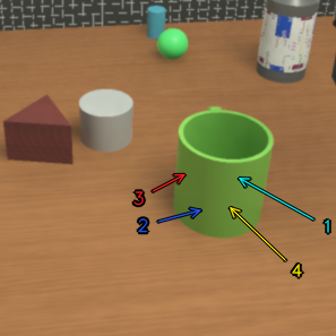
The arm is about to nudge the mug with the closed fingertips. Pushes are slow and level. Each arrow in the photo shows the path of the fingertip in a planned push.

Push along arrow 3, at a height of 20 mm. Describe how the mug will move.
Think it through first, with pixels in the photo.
The push goes from (152, 191) to (184, 174).
In the photo, it goes mostly right.
The center of mass is at (219, 173). Projected to the push's height, it's at (217, 184).
The push's line passes above the center of mass.
Pushing right, above the center of mass, turns it clockwise.
Answer: It slides, and turns clockwise by about 15° (seen from above).
